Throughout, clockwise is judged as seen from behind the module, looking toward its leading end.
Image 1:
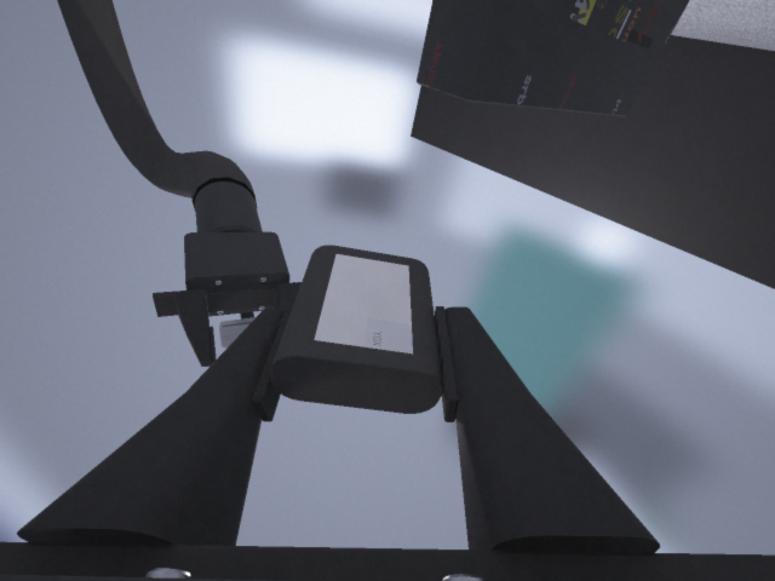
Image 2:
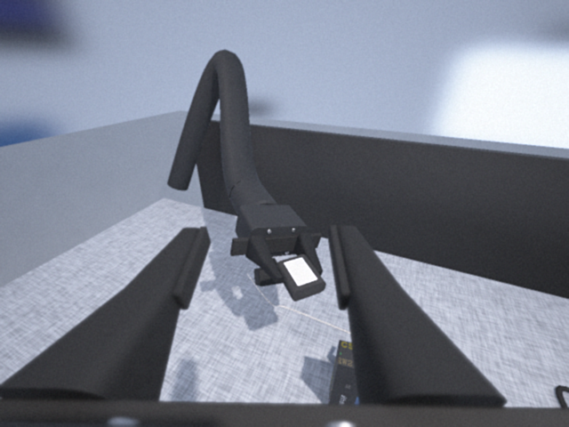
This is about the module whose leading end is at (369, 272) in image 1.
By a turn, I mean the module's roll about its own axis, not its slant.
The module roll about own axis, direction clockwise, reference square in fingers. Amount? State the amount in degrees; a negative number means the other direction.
13
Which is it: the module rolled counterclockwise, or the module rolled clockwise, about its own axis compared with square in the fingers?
clockwise
